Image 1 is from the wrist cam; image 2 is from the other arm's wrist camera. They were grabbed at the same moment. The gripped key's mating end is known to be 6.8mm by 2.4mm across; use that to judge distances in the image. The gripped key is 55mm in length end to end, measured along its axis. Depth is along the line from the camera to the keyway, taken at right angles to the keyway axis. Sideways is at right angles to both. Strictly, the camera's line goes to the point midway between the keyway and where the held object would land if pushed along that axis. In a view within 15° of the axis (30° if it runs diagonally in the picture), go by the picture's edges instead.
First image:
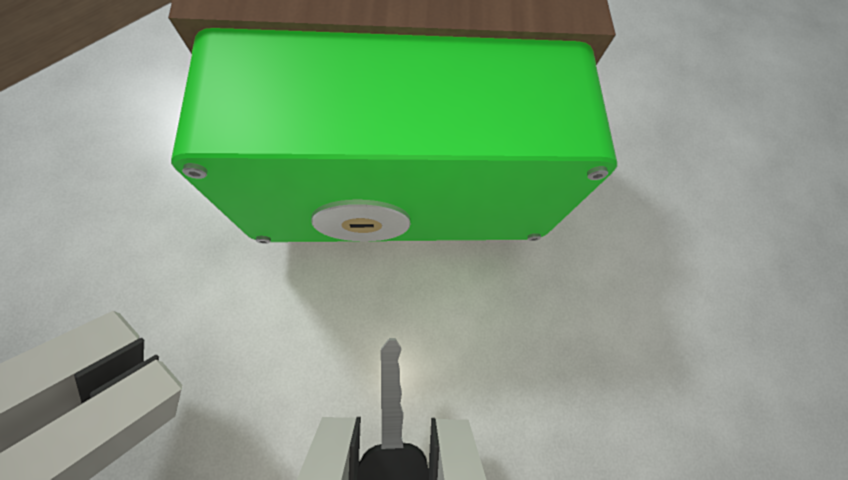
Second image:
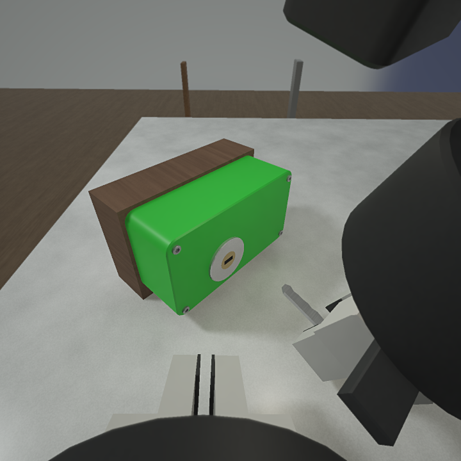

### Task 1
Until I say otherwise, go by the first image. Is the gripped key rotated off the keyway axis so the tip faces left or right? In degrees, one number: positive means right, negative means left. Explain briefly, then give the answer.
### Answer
Tip at [392, 339]
30 mm back along its center line: [392, 436]
If it were straight, that would be at [392, 450]
The difference has a component of 1.7 px right
At about 3.47 px/mm, that's 1.7 / 3.47 = 0.5 mm
Its rear end leans asin(0.5 / 30) = 1° that way, so its tip points left
So: -1
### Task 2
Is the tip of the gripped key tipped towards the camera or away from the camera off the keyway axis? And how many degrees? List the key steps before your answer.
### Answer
If it were straight, the gripped key would be seen about 85° from end-on
It's seen about 107° from end-on
Its rear end leans 107 - 85 = 22° away from the camera, so its tip points towards the camera
So: towards, 22°
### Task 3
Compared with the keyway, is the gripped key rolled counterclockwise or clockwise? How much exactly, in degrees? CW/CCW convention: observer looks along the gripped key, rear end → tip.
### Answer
0°
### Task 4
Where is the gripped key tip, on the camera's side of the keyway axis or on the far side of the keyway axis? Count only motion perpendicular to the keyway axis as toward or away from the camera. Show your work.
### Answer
The first image: tip at [392, 339], keyway at [361, 225]
The second image: tip at [283, 285], keyway at [228, 260]
Let g be the gap along the axis, d the offset away from the first image's camera, and s the offset to the right in the first image
s ≈ 9.4 mm
In the first image it looks 33.8 mm out along the axis: 0.93 g + 0.36 d - 0.01 s = 33.8
In the second image it looks -5.2 mm across the axis (down is positive): 0.63 d - 0.77 s = -5.2
Solving: g = 35.2 mm, d = 3.2 mm
So: far side
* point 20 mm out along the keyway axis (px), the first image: [360, 287]
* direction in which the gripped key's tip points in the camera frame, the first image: [0.00, -1.00, -0.05]
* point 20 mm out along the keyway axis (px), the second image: [253, 276]
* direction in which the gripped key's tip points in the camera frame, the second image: [-0.68, -0.68, 0.26]
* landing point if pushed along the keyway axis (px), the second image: [238, 257]
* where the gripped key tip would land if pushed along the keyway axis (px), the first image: [391, 229]
